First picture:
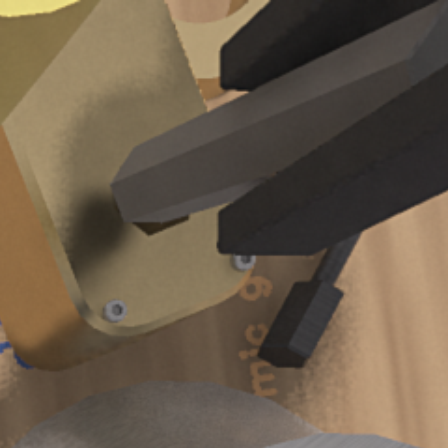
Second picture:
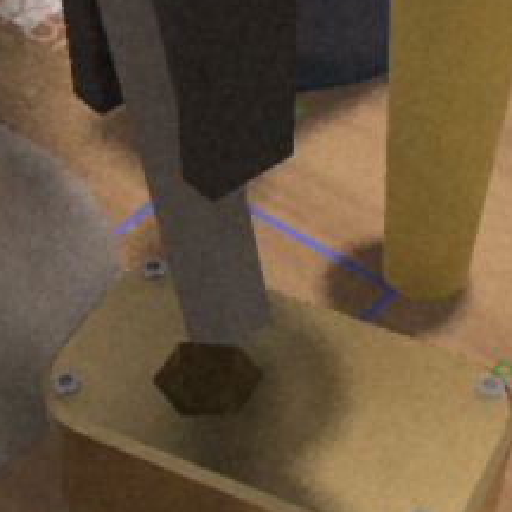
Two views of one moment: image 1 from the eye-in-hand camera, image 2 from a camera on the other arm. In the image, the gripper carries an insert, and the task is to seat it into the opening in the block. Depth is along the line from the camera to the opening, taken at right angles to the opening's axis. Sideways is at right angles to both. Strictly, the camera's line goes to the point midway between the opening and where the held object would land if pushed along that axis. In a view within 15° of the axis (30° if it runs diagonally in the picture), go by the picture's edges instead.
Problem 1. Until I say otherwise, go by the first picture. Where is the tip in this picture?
[147, 185]
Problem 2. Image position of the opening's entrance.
[154, 192]
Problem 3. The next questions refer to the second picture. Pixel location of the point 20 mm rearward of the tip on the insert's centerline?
[197, 196]
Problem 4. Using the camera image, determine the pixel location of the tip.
[227, 318]
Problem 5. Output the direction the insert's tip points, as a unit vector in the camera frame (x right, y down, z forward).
[0.21, 0.73, 0.65]
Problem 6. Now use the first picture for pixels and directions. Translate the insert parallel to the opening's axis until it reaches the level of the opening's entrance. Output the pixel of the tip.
[125, 203]
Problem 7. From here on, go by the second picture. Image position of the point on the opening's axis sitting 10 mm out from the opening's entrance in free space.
[205, 328]
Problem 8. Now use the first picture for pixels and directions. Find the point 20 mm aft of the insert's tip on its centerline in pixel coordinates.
[229, 153]
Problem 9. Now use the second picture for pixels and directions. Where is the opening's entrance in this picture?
[208, 377]
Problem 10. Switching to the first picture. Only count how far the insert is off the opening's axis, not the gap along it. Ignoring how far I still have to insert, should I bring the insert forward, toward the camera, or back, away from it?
I should bring it back.
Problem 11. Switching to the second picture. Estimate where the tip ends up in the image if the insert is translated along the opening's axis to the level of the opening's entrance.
[228, 350]
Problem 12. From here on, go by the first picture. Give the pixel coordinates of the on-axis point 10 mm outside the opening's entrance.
[191, 164]
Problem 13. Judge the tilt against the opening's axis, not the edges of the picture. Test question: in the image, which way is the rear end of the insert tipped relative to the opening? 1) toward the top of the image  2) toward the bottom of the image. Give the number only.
2
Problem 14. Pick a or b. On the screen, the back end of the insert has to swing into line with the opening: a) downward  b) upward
b
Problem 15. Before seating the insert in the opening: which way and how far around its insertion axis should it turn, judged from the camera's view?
counterclockwise 22°
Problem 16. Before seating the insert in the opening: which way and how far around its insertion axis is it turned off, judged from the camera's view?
clockwise 22°
